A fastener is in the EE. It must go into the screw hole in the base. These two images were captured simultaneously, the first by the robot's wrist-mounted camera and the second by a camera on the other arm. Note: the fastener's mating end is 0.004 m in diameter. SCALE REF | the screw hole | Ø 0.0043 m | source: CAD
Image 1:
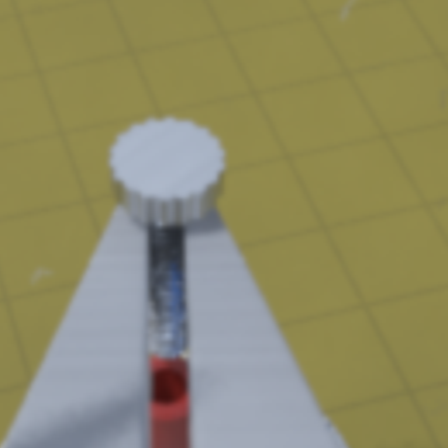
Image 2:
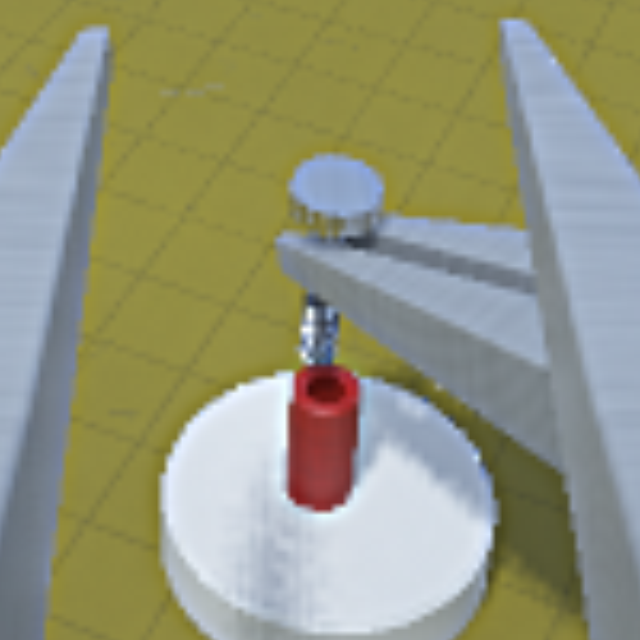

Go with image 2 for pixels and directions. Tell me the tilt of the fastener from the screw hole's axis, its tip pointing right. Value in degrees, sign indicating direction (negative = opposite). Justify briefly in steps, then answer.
Tip at (316, 353)
20 mm back along its center line: (334, 210)
If it were straight, that would be at (327, 210)
The difference has a component of 6.7 px right
At about 9.79 px/mm, that's 6.7 / 9.79 = 0.7 mm
Its top leans asin(0.7 / 20) = 2° that way, so its tip points left
Answer: -2
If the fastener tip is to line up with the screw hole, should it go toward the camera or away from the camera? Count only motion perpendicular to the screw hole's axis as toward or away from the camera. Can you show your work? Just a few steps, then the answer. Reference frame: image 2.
Image 2: tip at (316, 353), screw hole at (326, 385)
Image 1: tip at (167, 343), screw hole at (165, 383)
Let g be the gap along the axis, d the offset away from image 2's camera, and s the offset to the right in image 2
s ≈ -1.3 mm
In image 2 it looks 3.2 mm out along the axis: 0.7 g + 0.71 d = 3.2
In image 1 it looks 0.2 mm across the axis (right is positive): 0.83 d + 0.56 s = 0.2
Solving: g = 3.4 mm, d = 1.1 mm
Answer: toward
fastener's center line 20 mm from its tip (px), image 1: (167, 187)
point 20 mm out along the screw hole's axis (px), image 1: (160, 226)
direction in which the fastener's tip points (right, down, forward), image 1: [0.03, 0.77, 0.64]
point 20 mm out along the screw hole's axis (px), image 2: (337, 244)
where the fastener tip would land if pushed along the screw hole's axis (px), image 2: (315, 376)
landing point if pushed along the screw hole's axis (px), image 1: (167, 368)
